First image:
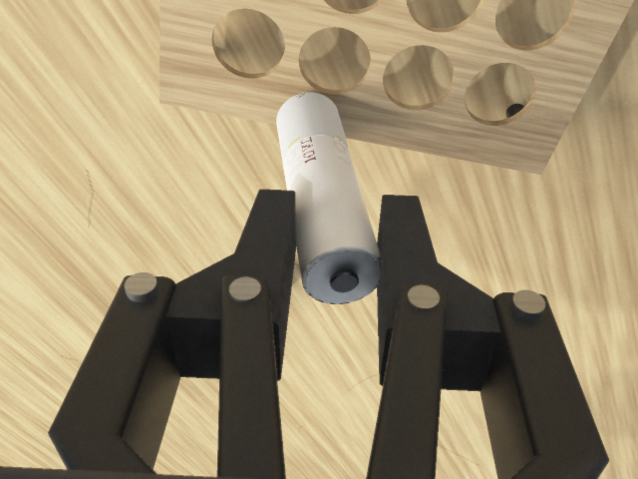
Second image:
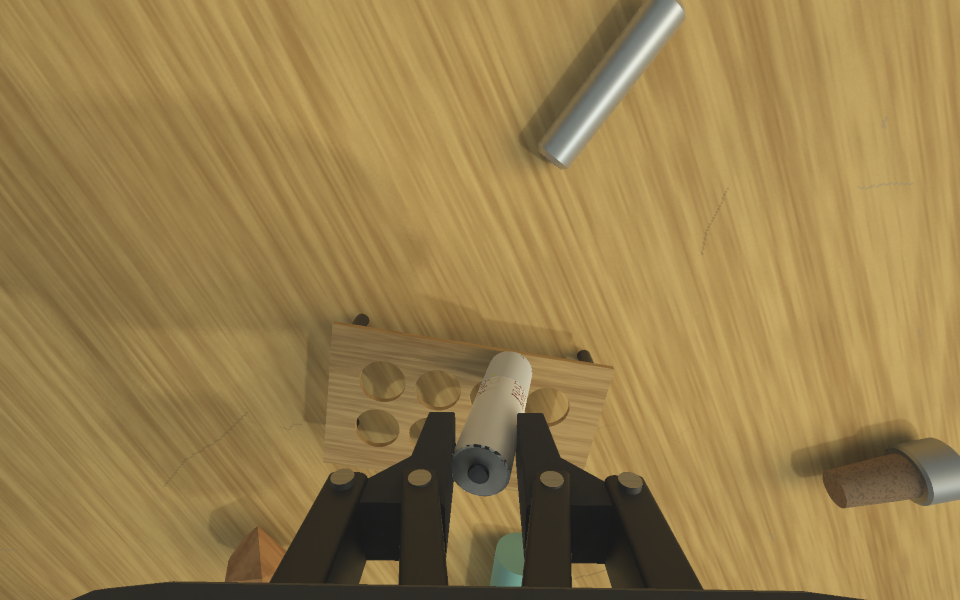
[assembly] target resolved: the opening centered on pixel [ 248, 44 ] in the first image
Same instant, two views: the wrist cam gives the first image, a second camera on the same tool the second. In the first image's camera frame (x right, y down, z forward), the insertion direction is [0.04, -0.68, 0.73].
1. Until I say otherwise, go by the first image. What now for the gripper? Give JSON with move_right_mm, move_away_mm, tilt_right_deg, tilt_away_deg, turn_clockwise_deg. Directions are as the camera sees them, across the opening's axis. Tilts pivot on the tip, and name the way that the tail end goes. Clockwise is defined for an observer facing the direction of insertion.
{"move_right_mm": -15.9, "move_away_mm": -12.8, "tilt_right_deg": -11, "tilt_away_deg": 1, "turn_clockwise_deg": 0}
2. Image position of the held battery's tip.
(307,119)
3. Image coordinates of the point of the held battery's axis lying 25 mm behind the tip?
(323,187)
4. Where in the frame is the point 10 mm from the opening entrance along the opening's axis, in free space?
(241,66)
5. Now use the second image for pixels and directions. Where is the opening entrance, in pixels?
(546,407)
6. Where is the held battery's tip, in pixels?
(510,370)
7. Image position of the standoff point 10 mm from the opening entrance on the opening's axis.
(550,424)
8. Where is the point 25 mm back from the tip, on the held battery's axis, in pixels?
(497,412)
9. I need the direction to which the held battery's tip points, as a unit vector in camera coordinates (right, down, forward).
[0.20, -0.32, 0.92]
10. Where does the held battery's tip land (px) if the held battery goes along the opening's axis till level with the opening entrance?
(510,366)
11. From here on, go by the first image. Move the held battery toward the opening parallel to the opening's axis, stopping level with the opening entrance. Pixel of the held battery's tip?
(308,112)
